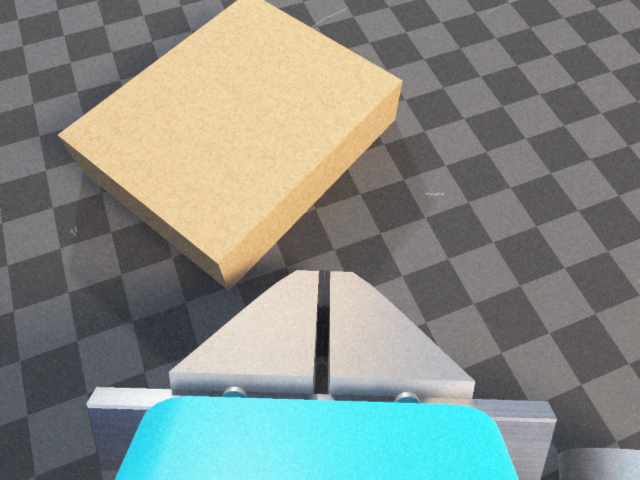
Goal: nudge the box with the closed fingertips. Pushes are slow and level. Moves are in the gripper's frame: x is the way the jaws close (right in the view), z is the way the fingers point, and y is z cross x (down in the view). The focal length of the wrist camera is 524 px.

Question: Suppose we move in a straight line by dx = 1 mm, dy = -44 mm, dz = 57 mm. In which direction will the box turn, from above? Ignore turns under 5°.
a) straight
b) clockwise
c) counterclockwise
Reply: c

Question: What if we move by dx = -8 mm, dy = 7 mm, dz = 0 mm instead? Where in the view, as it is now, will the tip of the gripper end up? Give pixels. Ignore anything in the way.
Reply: (297, 311)

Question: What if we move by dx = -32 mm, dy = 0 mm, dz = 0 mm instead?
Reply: (220, 291)

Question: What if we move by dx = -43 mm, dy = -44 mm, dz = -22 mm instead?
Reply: (148, 179)
